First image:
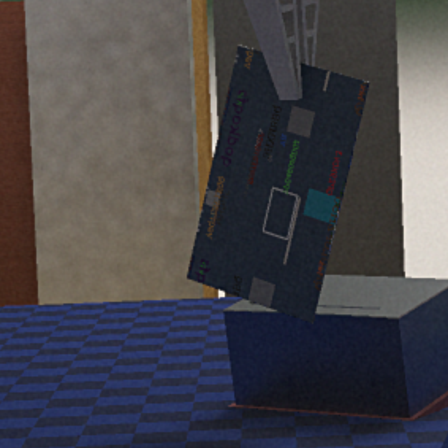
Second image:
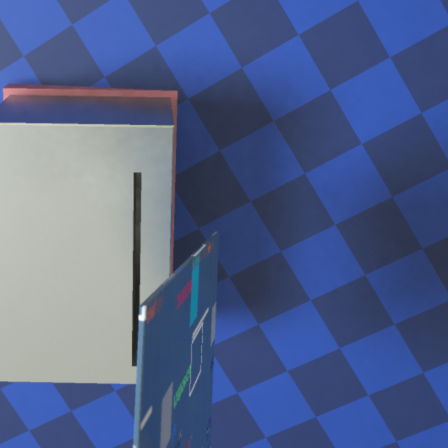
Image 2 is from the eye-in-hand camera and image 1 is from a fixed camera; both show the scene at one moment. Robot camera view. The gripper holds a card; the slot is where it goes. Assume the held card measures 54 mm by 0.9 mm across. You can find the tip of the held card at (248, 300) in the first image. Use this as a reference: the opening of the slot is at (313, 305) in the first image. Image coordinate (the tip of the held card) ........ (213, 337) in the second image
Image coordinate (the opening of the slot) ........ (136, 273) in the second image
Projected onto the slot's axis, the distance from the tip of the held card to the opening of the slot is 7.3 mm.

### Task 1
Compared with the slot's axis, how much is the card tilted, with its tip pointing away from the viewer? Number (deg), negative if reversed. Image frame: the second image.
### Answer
17

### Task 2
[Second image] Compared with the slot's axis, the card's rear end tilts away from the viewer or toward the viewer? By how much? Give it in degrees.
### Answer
17° toward

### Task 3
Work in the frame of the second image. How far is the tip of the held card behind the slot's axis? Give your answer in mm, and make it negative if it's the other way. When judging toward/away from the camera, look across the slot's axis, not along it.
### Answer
16

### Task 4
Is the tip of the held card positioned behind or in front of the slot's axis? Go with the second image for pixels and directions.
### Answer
behind

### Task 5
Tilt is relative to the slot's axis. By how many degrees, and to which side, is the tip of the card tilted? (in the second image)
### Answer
11° to the right

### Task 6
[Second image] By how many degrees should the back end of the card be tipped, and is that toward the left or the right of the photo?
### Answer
11°, toward the right.
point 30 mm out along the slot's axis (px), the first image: (303, 224)
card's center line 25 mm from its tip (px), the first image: (264, 232)
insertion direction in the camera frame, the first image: [0.12, 0.97, 0.20]
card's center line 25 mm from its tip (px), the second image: (199, 368)
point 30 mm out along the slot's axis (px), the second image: (133, 334)
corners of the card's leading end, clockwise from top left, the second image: (215, 236), (219, 237), (210, 439), (207, 438)
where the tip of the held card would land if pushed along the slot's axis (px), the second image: (210, 322)
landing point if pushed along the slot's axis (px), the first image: (251, 320)

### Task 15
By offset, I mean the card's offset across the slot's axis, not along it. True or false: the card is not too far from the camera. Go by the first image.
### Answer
True

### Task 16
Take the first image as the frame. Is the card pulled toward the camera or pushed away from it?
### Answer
pulled
